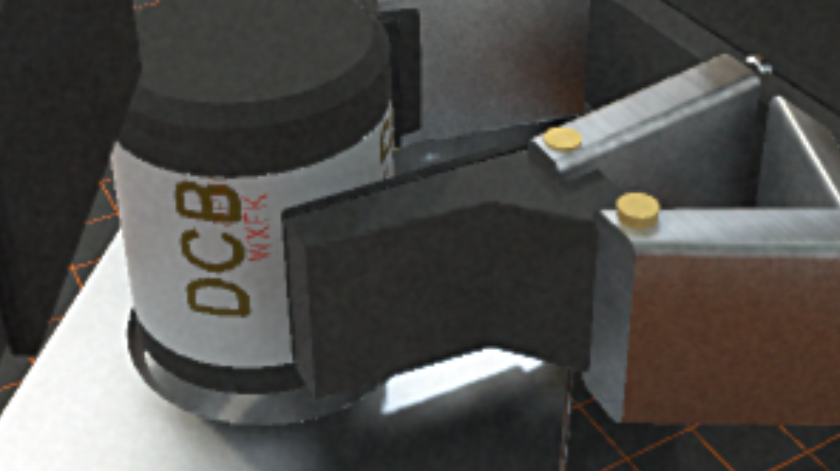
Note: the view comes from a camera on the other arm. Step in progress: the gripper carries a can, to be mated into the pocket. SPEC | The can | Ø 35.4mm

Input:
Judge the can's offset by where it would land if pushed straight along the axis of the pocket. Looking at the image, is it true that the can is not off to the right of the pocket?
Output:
Yes
